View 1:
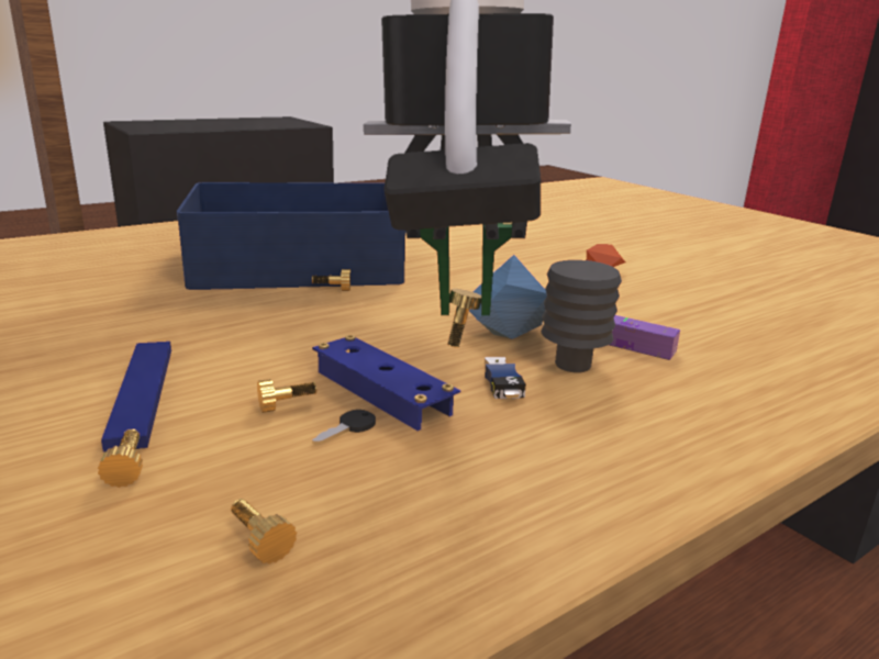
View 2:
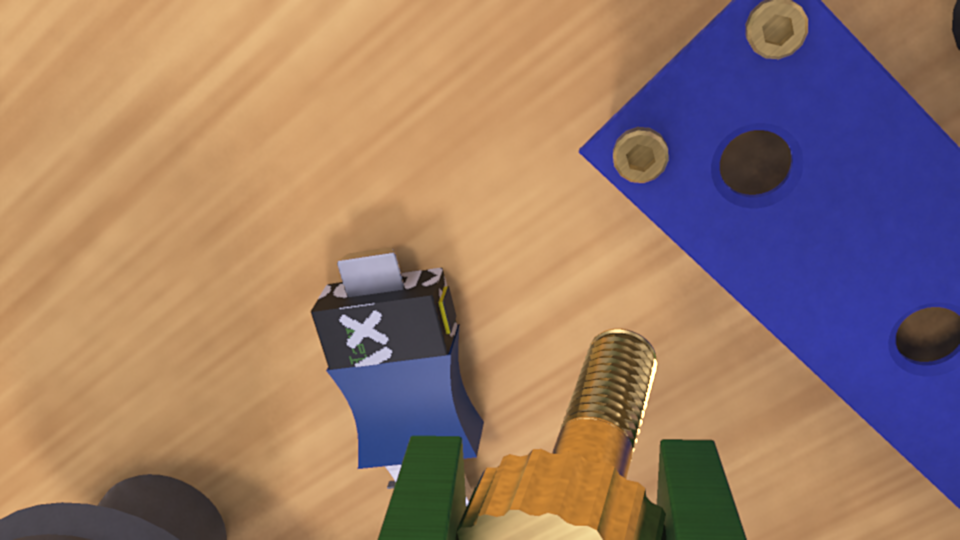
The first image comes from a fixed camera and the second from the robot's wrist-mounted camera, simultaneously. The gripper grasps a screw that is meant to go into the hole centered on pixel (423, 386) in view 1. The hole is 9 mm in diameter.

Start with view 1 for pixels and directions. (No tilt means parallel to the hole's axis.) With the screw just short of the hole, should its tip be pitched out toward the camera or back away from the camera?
Back away from the camera

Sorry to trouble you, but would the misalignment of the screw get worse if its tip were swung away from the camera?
No

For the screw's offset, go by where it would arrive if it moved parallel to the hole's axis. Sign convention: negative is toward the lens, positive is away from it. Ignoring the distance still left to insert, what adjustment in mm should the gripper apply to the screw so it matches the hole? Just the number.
-15.4

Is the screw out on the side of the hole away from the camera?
Yes

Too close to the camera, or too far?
Too far.

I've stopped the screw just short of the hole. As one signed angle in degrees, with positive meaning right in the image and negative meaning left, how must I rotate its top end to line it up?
-12°

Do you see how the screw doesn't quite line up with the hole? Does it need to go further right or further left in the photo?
It needs to go further left.

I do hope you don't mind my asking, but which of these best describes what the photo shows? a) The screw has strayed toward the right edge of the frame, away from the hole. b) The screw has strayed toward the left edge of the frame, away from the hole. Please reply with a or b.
a

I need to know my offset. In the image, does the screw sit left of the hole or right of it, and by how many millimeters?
Right of it, 16.7 mm
